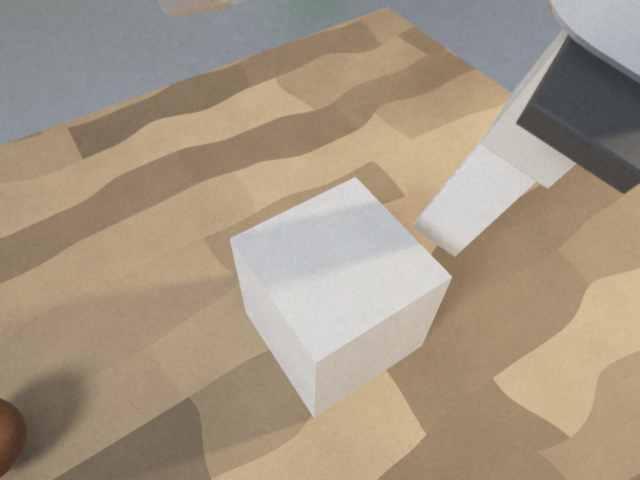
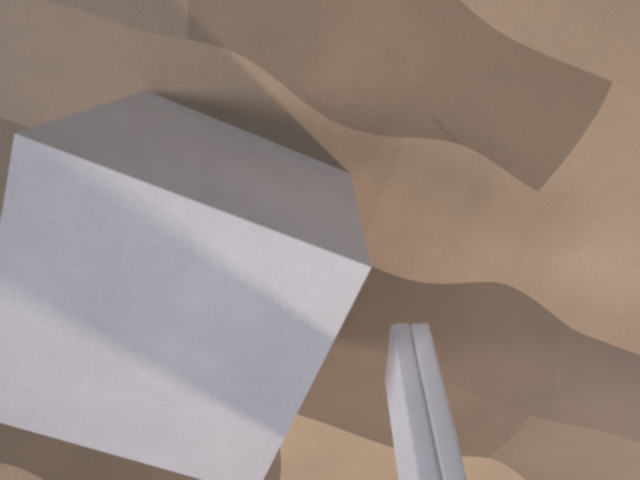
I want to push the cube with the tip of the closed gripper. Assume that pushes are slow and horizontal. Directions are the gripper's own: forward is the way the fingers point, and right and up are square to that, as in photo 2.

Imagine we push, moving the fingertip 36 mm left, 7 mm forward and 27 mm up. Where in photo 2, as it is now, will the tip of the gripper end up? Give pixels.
[242, 247]

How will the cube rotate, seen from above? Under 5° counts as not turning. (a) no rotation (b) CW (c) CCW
c

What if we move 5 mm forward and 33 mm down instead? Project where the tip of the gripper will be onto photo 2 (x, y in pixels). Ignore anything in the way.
[392, 411]
